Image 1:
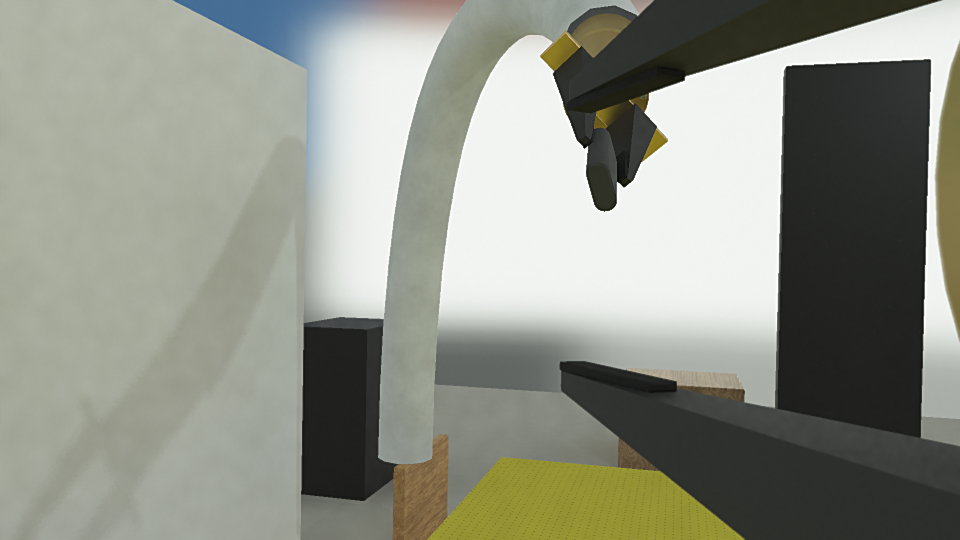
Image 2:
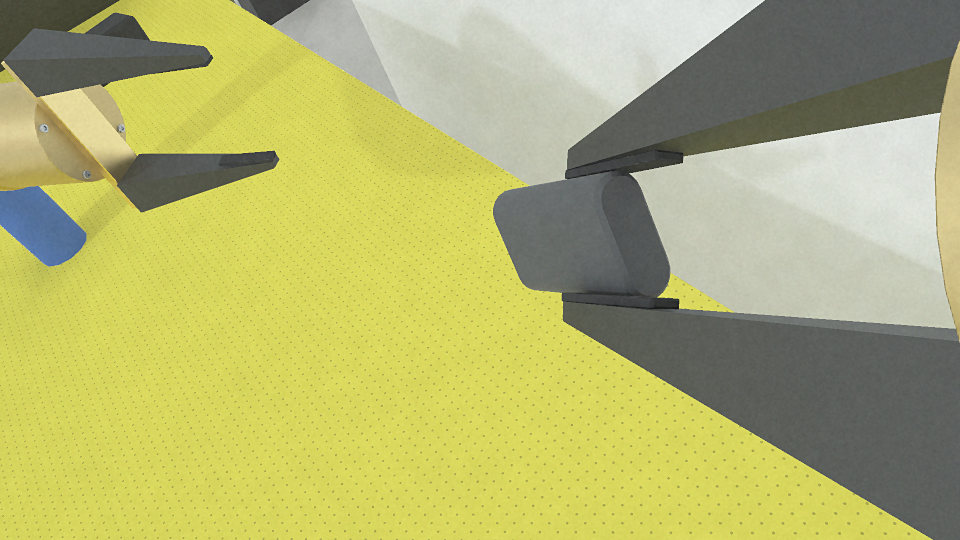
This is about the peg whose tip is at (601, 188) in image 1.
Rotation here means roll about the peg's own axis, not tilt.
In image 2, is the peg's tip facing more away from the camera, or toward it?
away
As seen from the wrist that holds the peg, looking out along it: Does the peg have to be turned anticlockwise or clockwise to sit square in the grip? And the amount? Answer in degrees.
28 deg clockwise
